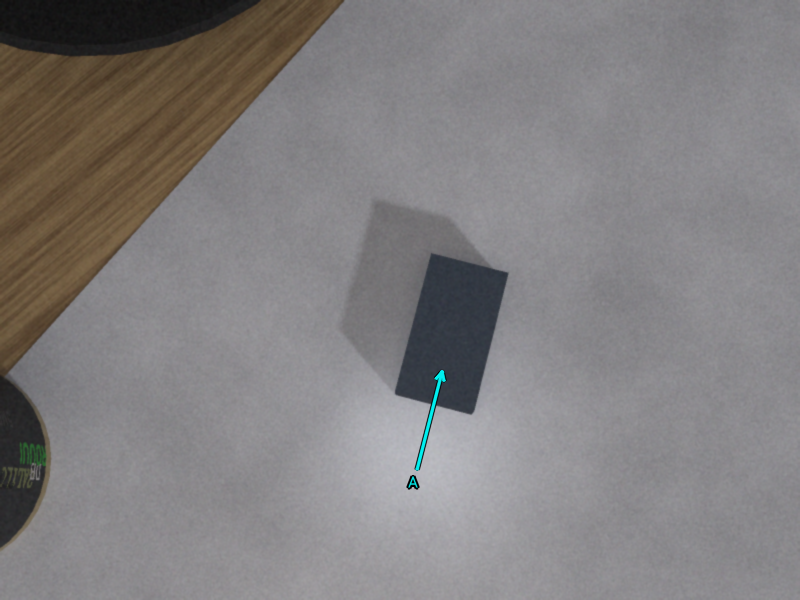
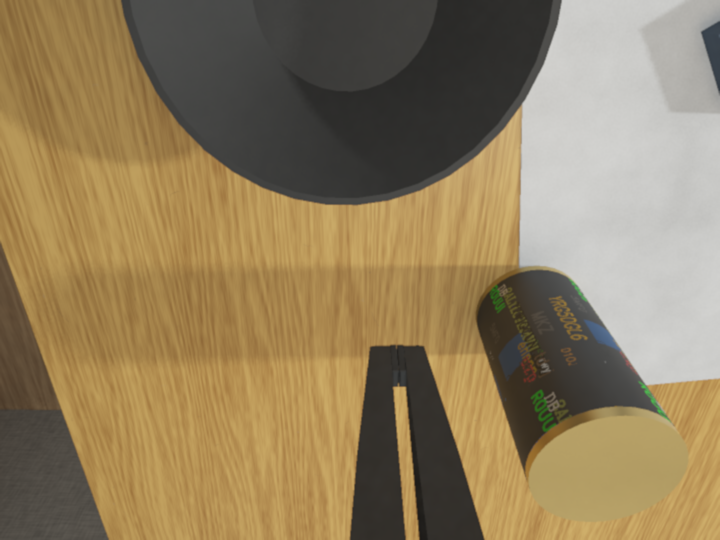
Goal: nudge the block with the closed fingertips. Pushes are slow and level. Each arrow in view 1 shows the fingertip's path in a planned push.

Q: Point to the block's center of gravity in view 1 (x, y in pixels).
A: (451, 334)
